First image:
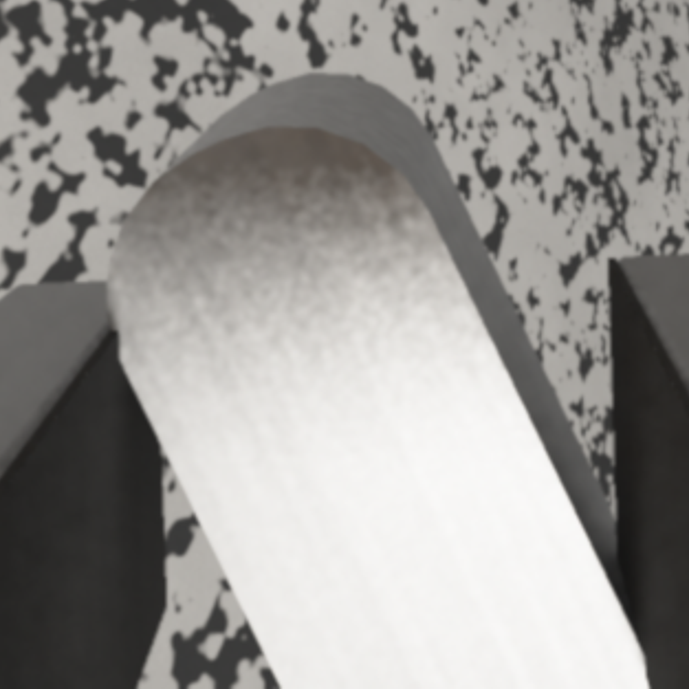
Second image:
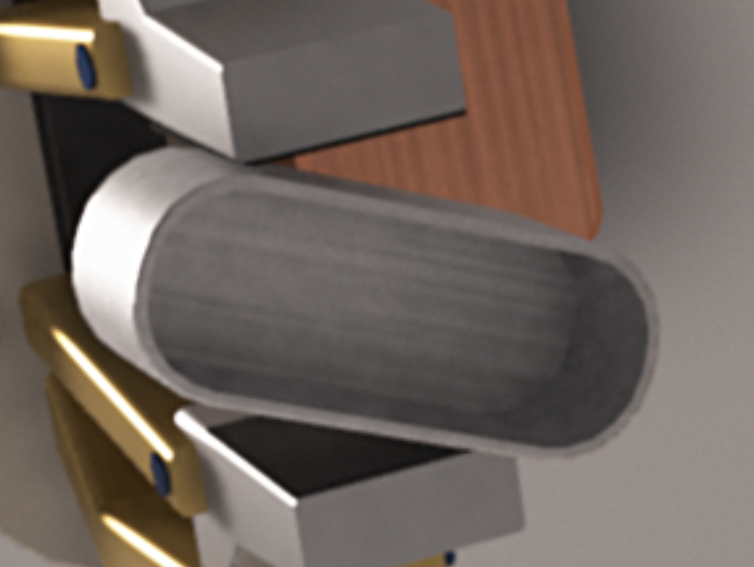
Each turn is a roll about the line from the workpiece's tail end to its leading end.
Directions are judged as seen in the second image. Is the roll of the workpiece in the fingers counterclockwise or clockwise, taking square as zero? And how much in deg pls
24° clockwise
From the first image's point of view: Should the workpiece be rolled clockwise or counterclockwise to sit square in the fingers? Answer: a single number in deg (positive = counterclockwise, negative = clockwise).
-24
